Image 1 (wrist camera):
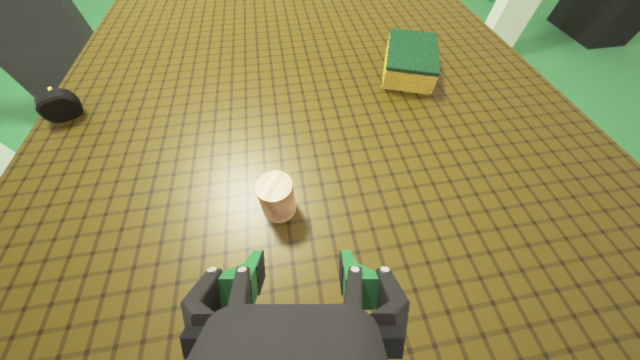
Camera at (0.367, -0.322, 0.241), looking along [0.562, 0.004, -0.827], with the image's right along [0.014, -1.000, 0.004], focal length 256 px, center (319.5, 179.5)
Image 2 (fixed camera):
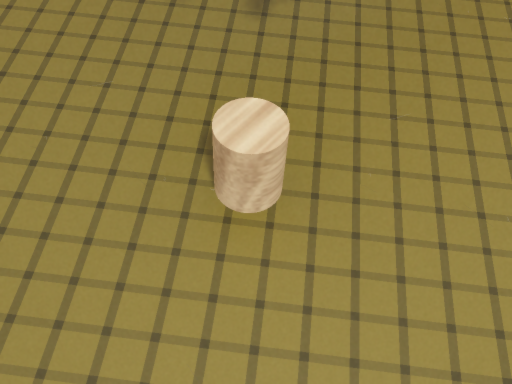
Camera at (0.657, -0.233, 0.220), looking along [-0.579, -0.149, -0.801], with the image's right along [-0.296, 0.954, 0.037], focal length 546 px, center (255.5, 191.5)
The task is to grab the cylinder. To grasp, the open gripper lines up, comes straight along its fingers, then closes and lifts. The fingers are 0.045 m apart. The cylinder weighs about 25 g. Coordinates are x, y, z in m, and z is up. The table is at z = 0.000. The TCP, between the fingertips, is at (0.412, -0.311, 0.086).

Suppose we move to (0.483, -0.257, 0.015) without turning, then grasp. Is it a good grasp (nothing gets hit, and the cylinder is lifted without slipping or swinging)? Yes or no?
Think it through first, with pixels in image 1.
Open fingertips: (232, 210) and (277, 210)
Their height above the table: 0.015 m
Way in: a finger hits the cylinder at (276, 208).
Answer: No

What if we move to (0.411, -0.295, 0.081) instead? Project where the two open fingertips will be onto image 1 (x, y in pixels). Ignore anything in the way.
(238, 267) and (311, 267)

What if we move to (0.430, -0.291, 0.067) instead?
(244, 244) and (307, 244)

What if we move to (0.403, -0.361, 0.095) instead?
(350, 275) and (431, 275)
